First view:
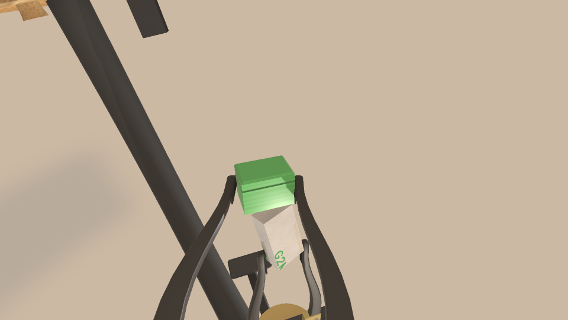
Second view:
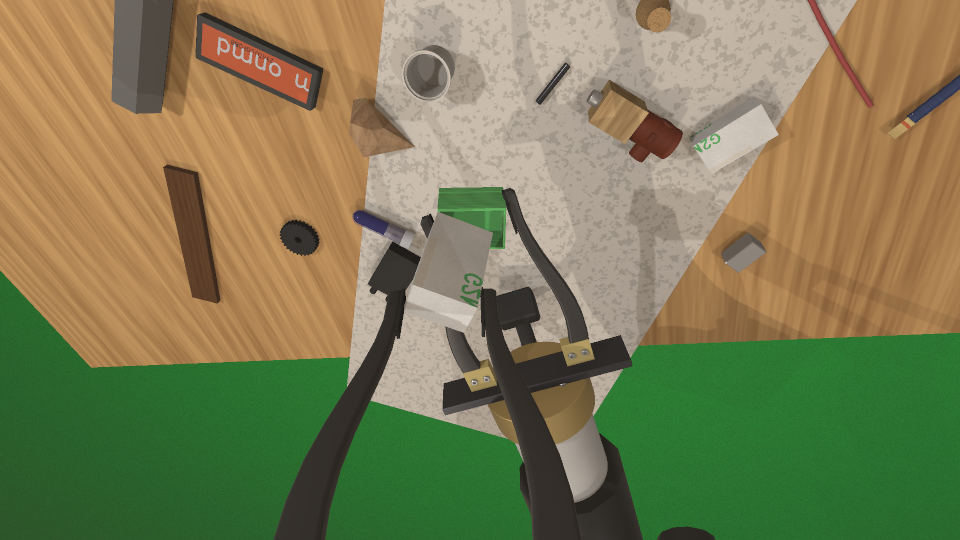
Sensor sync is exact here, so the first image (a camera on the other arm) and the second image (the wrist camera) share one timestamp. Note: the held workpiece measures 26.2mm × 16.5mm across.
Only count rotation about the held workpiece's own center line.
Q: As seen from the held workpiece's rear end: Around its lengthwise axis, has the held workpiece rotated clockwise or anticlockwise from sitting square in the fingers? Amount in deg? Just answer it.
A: 20° clockwise

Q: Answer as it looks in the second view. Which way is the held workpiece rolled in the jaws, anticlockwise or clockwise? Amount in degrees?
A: 20° clockwise

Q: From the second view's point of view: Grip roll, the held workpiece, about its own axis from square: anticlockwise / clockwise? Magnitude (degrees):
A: 20° clockwise

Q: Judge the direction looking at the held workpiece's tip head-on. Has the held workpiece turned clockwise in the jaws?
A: No
